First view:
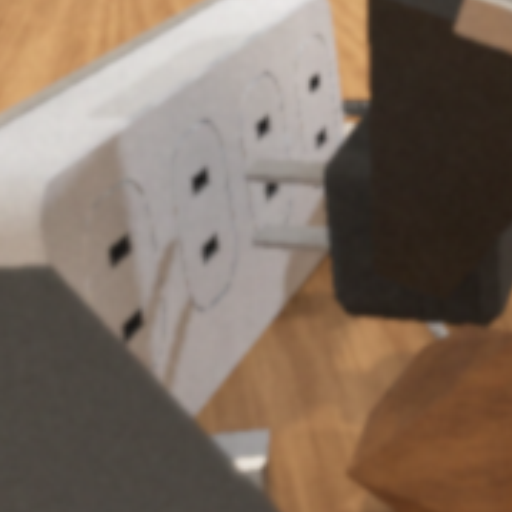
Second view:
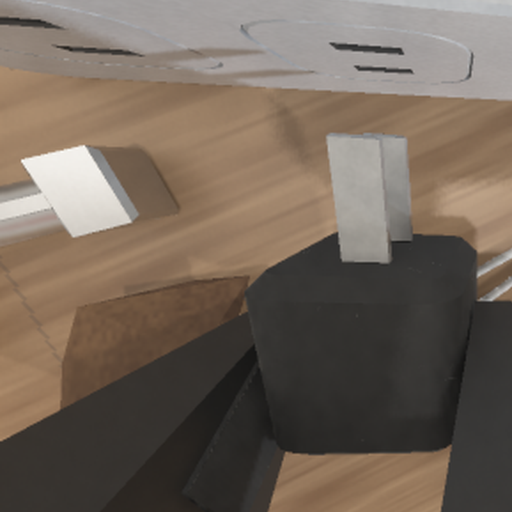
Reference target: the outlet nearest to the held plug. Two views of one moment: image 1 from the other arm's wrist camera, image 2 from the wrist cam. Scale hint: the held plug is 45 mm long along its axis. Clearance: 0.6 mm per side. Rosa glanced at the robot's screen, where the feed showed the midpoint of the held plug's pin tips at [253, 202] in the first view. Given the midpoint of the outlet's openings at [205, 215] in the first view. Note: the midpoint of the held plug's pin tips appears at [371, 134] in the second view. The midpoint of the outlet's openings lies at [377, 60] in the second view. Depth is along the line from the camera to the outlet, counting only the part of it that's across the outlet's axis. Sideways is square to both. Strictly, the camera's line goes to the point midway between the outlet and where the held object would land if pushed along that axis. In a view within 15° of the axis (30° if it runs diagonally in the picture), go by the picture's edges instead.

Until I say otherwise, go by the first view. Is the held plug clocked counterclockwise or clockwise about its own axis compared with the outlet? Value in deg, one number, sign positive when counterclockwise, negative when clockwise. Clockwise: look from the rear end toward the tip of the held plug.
7.8
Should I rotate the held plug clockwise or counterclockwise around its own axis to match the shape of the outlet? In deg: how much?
Clockwise, 7.8 degrees
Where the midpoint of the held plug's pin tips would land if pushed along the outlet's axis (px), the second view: [362, 55]
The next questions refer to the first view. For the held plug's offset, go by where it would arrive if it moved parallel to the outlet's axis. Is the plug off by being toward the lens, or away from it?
Toward the lens, 2.2 mm.
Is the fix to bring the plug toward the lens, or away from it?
Away from the lens, 2.2 mm.
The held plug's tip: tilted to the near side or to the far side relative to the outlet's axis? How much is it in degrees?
Far side, 0.6 degrees
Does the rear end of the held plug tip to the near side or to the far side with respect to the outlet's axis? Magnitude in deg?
Near side, 0.6 degrees
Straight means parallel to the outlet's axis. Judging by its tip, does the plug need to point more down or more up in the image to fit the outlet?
down
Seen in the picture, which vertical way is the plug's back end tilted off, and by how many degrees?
Down, 4.9°
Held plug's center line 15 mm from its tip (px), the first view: [335, 208]
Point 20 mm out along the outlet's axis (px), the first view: [312, 212]
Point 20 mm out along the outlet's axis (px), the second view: [392, 204]
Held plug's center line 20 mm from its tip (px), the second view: [383, 269]
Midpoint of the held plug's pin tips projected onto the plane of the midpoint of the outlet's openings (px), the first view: [200, 204]
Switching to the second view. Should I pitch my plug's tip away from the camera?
Yes.
